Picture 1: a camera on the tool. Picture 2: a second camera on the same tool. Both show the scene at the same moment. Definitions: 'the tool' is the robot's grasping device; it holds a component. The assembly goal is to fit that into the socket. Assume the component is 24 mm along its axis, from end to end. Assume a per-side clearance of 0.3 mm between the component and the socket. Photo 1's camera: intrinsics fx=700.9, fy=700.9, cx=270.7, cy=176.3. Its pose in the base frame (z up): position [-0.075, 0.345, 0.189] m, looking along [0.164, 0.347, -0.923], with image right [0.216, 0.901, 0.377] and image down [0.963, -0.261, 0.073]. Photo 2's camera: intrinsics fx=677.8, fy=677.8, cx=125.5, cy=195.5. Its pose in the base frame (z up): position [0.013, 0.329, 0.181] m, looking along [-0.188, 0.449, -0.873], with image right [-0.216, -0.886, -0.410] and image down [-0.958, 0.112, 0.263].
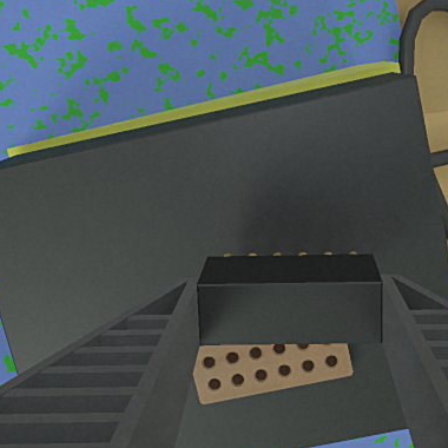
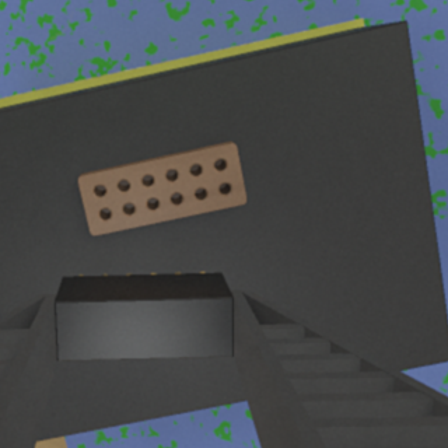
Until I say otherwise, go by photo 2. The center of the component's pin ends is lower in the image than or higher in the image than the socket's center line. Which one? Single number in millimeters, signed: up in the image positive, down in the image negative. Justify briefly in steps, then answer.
Leading end at (142, 289), socket at (162, 190)
Gap along the axis ≈ 1.6 mm
Pushed straight in, it lands at (141, 286)
Its miss has a component of 96.5 px down in the image
Scale that way ≈ 4.61 px/mm
Offset = 96.5 / 4.61 = 20.9 mm
So: -20.9
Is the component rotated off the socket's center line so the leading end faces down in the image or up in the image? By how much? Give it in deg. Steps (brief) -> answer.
Leading end at (142, 289)
20 mm back along its center line: (144, 322)
If it were straight, that would be at (142, 325)
The difference has a component of 2.9 px up in the image
At about 5.19 px/mm, that's 2.9 / 5.19 = 0.6 mm
Its rear end leans asin(0.6 / 20) = 2° that way, so its leading end points down in the image
So: 2° down
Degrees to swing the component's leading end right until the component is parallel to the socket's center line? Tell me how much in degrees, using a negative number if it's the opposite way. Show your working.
Leading end at (142, 289)
20 mm back along its center line: (144, 322)
If it were straight, that would be at (142, 325)
The difference has a component of 1.3 px right
At about 5.51 px/mm, that's 1.3 / 5.51 = 0.2 mm
Its rear end leans asin(0.2 / 20) = 1° that way, so its leading end points left
So: 1
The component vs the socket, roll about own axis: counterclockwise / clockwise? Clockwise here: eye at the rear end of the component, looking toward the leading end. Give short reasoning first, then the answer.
Across its leading end, its midline runs from (81, 290) to (202, 287)
Matched to the socket, that would run from (83, 301) to (201, 276)
So it's rolled about 11° clockwise
So: Clockwise
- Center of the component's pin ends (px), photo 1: (290, 269)
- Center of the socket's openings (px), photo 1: (270, 362)
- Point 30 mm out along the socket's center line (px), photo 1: (266, 438)
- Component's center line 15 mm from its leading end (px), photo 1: (290, 296)
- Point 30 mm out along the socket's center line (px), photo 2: (169, 224)
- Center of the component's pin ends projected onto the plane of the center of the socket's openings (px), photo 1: (290, 266)
